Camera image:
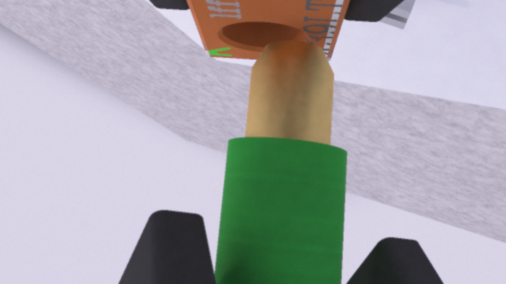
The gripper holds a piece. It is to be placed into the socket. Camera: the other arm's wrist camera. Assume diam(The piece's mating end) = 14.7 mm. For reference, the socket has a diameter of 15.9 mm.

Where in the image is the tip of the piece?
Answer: (294, 49)
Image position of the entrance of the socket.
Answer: (263, 38)
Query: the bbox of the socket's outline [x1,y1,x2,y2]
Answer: [221, 23, 306, 51]
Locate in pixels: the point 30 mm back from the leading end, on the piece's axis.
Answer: (281, 220)
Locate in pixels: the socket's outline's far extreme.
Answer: (263, 51)
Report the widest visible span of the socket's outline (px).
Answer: 85 px
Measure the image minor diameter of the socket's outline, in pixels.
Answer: 27 px
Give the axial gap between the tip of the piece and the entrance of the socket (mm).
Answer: 2.8 mm
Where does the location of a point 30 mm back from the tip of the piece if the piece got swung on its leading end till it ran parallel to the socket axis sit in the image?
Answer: (284, 221)
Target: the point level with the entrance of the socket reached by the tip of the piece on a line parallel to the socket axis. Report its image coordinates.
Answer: (294, 35)
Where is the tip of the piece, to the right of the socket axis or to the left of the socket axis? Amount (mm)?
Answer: Right, 5.7 mm
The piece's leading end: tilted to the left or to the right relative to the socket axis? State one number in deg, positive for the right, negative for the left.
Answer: 1
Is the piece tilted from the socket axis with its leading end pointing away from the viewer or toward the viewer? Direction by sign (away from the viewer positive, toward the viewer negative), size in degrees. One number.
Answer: -1
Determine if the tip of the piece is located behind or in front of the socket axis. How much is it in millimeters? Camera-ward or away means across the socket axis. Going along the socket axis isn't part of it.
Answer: In front, 2.9 mm
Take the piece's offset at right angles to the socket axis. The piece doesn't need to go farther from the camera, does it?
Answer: Yes, it does.
